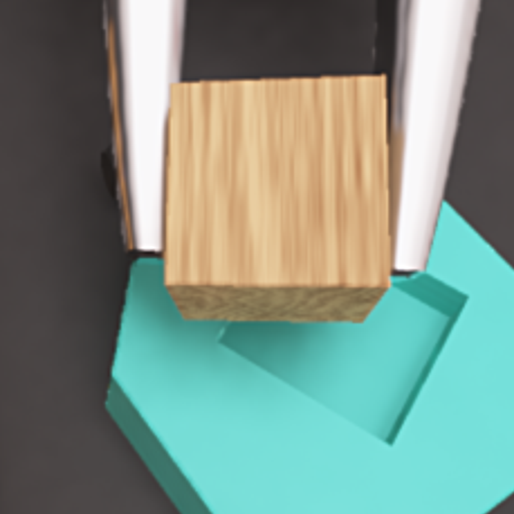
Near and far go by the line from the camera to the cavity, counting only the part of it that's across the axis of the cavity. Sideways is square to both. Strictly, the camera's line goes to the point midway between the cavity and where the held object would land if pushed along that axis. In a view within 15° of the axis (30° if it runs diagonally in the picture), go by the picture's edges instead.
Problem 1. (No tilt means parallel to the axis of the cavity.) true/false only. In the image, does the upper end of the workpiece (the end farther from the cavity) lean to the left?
true
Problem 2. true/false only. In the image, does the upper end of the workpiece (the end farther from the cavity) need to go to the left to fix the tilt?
false
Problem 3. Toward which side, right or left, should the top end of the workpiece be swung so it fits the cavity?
right
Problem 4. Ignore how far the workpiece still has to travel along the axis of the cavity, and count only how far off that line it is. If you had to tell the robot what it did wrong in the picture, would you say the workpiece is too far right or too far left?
I'd say it's too far left.
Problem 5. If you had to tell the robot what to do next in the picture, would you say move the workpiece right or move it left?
I'd say move it right.
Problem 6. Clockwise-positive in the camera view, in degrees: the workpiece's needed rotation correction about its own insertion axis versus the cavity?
30°
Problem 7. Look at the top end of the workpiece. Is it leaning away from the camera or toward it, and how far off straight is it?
Toward the camera, 21 degrees
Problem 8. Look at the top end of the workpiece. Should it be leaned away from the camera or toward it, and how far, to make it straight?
Away from the camera, 21 degrees
